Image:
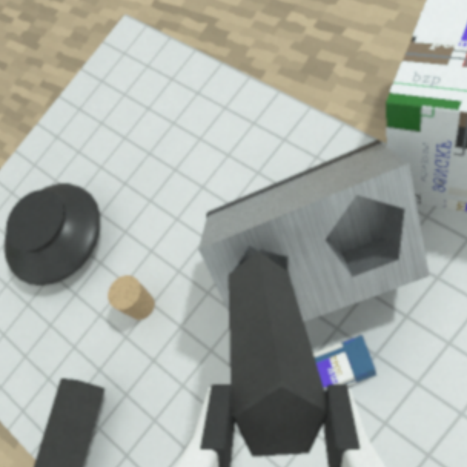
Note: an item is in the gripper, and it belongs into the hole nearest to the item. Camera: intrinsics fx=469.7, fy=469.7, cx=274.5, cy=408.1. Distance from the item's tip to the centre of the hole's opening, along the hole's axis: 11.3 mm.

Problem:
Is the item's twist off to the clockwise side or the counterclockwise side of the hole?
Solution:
clockwise

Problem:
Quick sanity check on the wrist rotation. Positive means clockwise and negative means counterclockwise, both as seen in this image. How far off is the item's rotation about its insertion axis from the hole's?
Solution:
21°

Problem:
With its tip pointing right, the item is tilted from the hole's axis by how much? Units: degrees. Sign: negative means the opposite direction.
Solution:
-3

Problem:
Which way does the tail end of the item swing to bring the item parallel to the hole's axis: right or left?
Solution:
Left
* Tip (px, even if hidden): [258, 282]
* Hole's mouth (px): [261, 278]
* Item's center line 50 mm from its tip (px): [263, 315]
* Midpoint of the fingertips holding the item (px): [279, 406]
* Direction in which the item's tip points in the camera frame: [-0.09, -0.59, 0.80]
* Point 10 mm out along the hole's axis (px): [261, 284]
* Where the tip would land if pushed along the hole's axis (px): [258, 275]
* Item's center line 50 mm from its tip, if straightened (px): [260, 317]
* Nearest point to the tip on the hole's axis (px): [262, 284]
